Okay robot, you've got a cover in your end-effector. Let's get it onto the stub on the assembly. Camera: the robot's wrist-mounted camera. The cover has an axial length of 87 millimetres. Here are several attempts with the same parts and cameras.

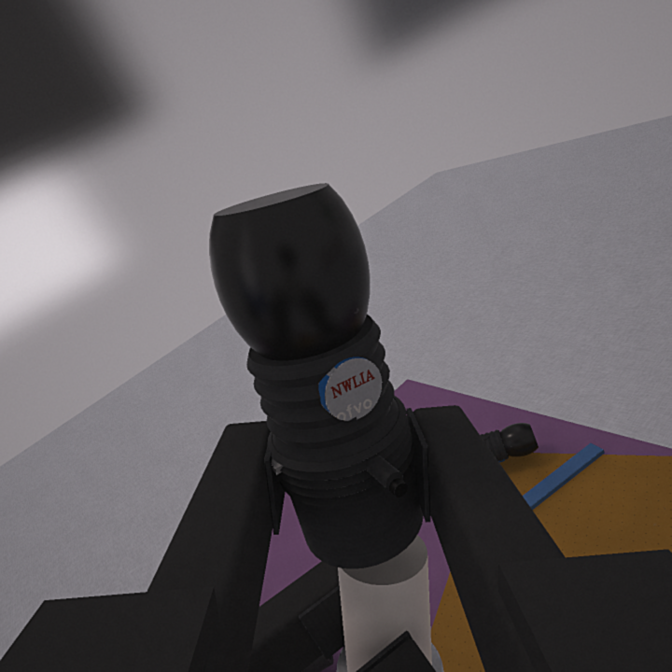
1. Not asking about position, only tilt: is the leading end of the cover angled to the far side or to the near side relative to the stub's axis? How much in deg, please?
8 deg to the far side
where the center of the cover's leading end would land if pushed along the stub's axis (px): [365, 554]

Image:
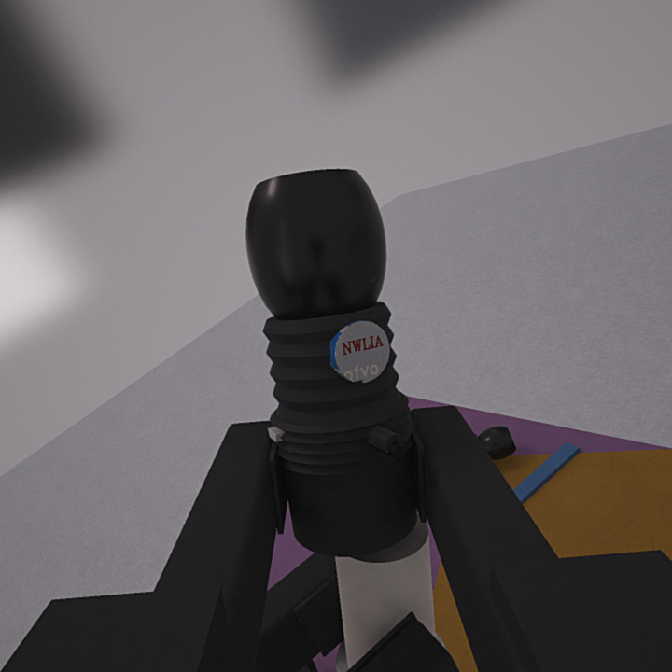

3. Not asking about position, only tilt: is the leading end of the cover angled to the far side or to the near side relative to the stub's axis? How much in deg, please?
3 deg to the near side
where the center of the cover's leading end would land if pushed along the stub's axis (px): [356, 532]

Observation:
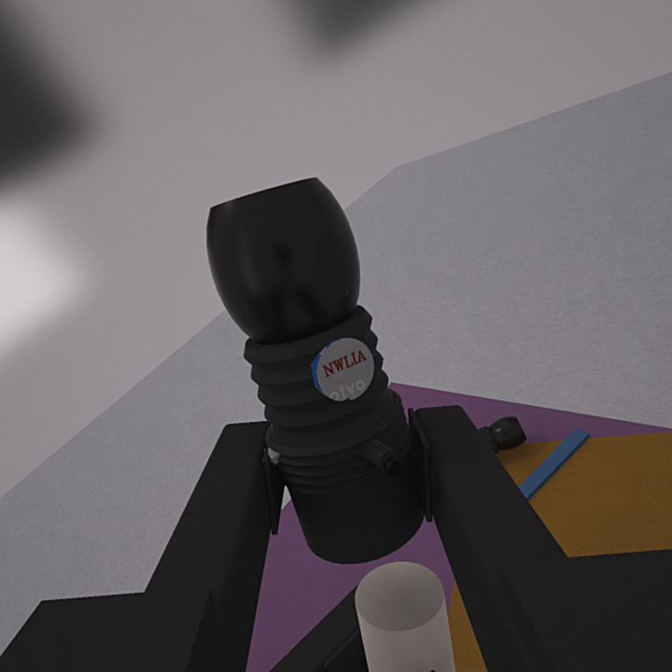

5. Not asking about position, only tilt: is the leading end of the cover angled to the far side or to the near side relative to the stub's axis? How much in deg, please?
1 deg to the far side
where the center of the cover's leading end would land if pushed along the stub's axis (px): [379, 599]

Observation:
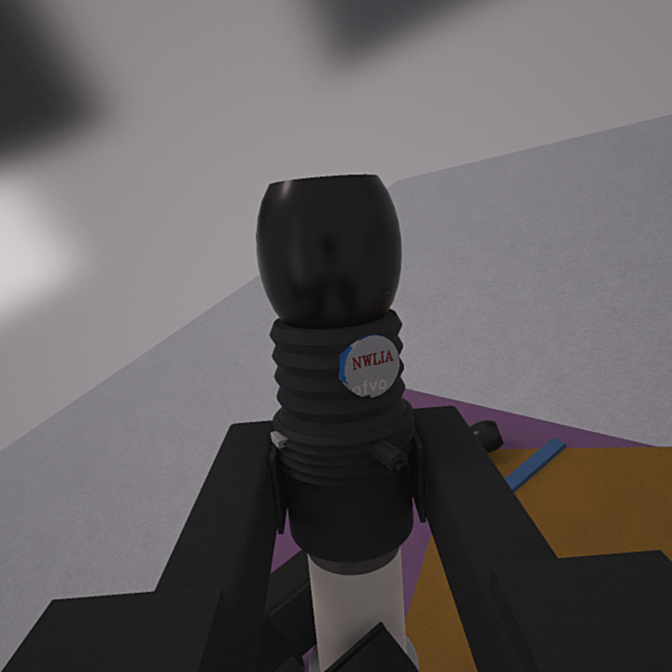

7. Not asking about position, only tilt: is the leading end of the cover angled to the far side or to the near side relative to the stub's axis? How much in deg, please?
0 deg
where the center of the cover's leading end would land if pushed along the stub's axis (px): [353, 542]

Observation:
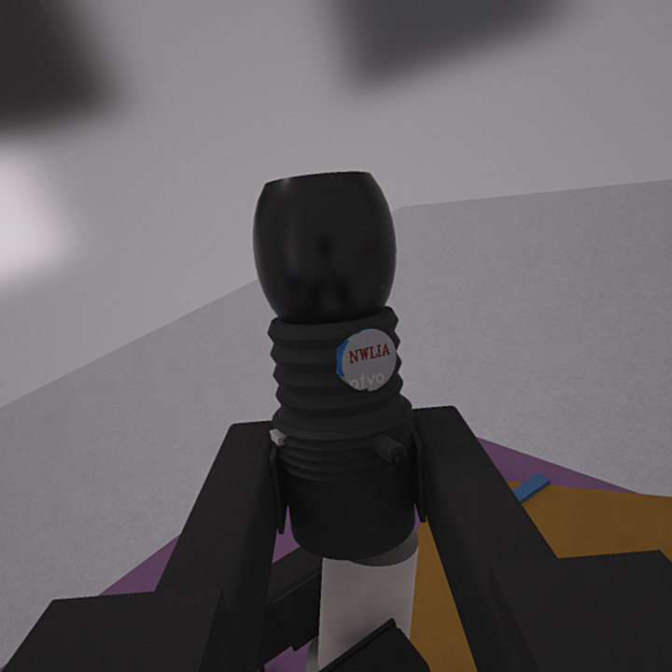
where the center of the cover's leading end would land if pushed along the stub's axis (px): [352, 534]

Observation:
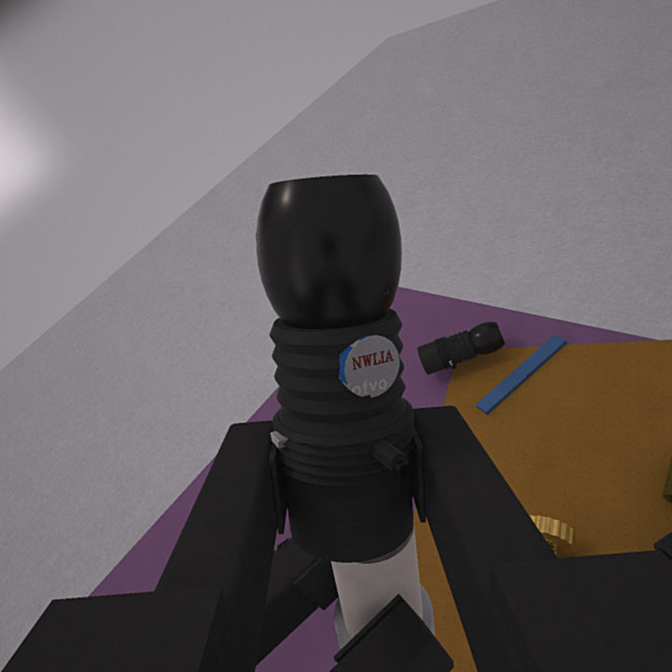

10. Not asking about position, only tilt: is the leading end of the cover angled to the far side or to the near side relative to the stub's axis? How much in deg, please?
13 deg to the near side
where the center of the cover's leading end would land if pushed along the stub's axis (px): [355, 540]

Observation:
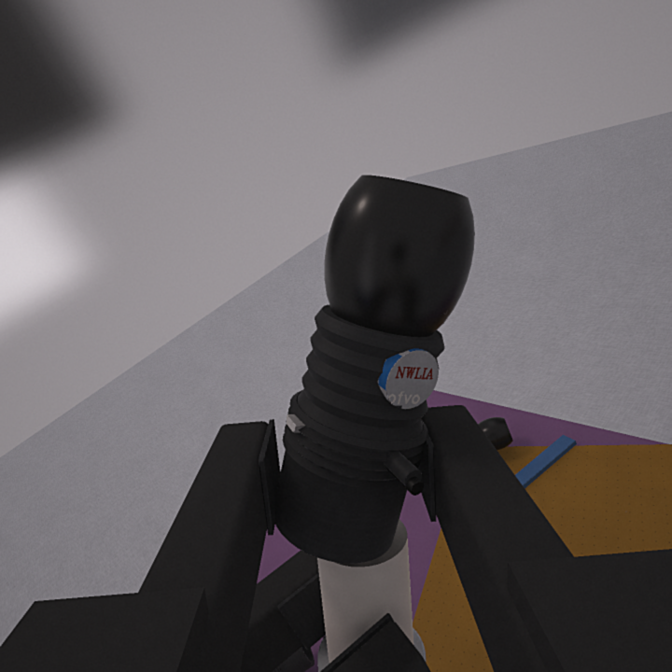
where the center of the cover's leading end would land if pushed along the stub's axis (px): [335, 542]
